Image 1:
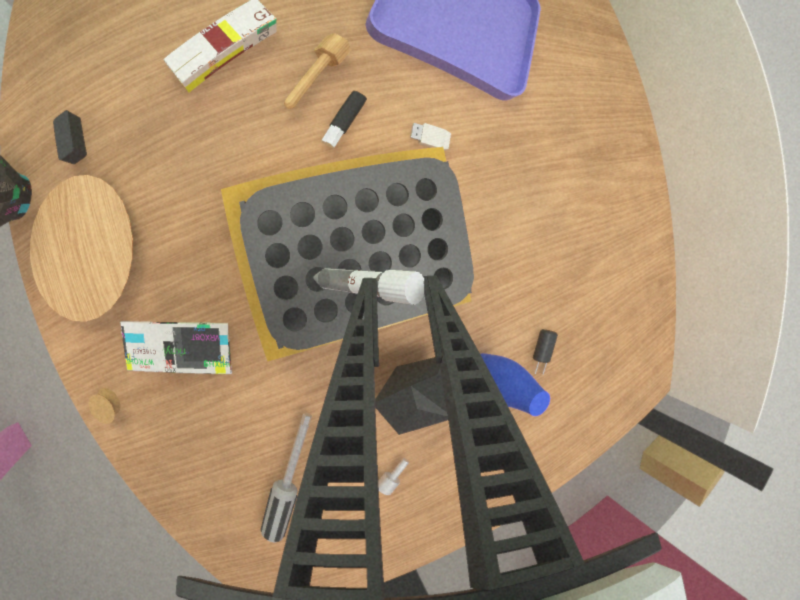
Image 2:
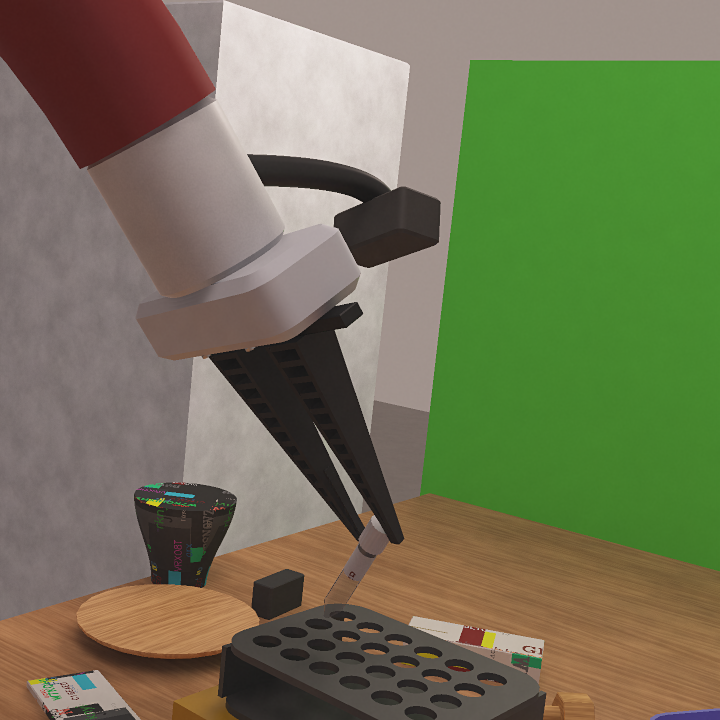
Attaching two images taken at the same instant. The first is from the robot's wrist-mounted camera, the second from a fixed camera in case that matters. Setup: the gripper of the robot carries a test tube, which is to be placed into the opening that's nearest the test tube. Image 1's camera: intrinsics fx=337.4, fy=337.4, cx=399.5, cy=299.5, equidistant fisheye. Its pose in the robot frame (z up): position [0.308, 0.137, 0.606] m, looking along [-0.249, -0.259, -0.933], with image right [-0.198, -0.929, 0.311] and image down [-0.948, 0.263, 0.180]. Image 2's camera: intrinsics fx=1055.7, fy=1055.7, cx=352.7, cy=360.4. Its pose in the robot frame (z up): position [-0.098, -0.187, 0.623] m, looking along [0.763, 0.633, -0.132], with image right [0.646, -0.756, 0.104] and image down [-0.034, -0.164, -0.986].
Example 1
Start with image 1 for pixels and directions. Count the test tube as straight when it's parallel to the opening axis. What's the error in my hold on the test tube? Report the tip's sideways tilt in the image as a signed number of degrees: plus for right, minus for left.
-31°

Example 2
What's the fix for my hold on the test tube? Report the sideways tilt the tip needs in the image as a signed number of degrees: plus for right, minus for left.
31°

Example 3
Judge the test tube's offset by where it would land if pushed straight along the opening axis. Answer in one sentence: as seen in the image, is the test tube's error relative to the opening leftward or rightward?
Its error is leftward.

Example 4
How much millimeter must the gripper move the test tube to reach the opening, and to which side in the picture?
2 mm to the right

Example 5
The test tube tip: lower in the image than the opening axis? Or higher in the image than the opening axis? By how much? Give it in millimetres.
higher, 3 mm

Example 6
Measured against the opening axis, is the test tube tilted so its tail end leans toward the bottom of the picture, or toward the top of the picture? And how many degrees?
up, 1 degree

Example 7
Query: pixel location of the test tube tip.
[315, 277]

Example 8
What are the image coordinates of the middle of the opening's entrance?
[317, 279]

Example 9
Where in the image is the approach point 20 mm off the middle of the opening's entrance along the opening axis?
[320, 284]

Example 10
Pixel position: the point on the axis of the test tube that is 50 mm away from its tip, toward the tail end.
[384, 284]

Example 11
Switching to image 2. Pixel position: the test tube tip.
[326, 616]

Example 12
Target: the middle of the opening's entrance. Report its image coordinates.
[321, 644]

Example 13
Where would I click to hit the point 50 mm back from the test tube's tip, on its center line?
[368, 547]

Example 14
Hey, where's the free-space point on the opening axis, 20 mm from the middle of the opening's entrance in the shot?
[325, 605]

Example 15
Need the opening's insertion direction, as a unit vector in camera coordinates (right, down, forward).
[-0.10, 0.99, 0.13]

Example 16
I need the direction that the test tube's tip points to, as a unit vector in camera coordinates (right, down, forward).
[-0.41, 0.76, 0.51]

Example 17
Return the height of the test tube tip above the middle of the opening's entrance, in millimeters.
14 mm

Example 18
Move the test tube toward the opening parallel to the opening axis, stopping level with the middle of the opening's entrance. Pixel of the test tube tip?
[323, 642]

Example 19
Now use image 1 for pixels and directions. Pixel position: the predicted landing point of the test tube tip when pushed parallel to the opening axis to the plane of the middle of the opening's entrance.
[313, 274]
